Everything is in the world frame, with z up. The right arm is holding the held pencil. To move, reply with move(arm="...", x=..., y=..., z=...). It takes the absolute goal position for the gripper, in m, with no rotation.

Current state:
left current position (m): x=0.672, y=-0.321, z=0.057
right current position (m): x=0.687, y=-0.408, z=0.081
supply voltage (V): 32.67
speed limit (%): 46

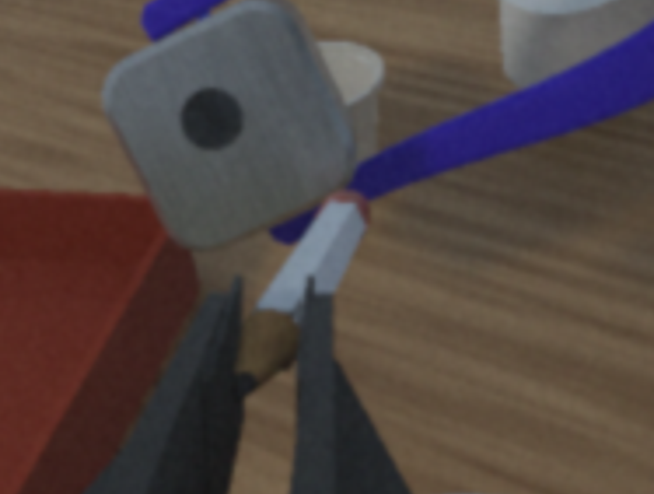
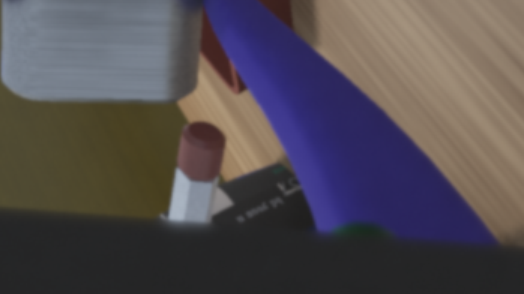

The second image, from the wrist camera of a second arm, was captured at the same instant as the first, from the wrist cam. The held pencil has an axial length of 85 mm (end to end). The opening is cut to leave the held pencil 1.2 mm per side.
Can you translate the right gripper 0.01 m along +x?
move(arm="right", x=0.697, y=-0.408, z=0.081)
